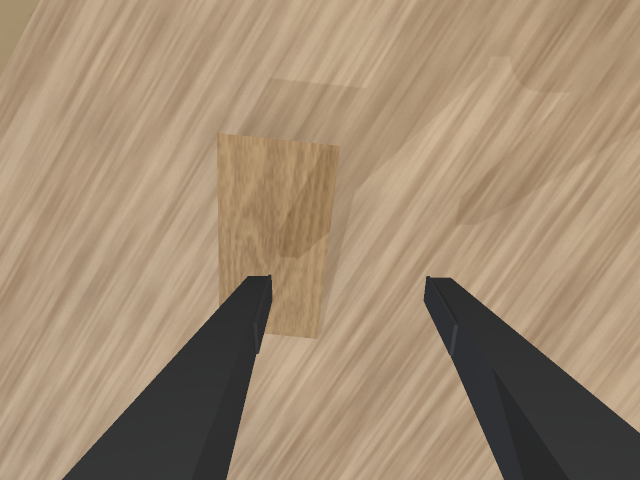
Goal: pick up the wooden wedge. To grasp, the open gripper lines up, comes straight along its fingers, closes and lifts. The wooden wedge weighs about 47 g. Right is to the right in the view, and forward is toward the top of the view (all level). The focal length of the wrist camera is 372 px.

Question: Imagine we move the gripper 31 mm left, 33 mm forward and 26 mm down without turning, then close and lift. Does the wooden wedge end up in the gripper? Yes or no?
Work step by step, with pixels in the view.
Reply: Open fingertips: [214, 206] and [346, 206]
Their height above the table: 8 mm
Way in: clear.
The fingers overlap it by 15 mm from their tips.
Width at the pads: 50 mm
Once gripped, the pads press on it about 5° from head-on.
Weight: about 47 g
Center of mass: [277, 219]
The pads can hold that.
Answer: Yes

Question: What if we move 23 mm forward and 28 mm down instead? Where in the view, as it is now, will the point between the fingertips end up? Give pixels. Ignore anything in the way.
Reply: [345, 228]
